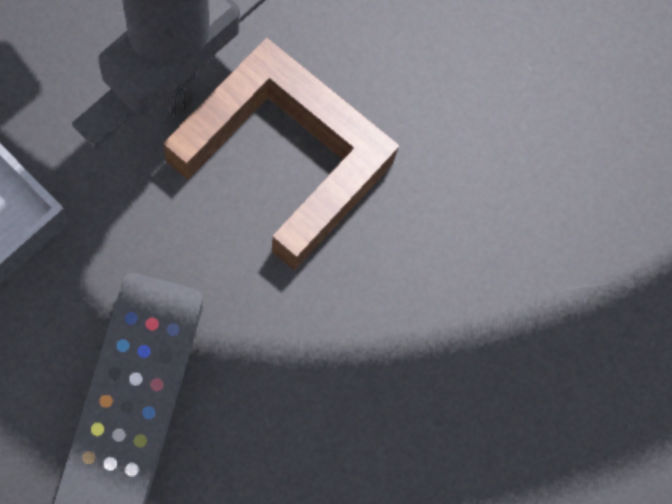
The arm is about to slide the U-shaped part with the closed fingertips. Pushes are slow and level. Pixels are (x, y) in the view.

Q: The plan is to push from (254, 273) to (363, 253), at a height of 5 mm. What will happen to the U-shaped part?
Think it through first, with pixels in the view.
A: In the view, it goes mostly right.
The center of mass is at (291, 142). Projected to the push's height, it's at (290, 148).
The push's line passes below the center of mass.
Pushing right, below the center of mass, turns it counterclockwise.
Answer: It slides, and turns counterclockwise by about 25° (seen from above).
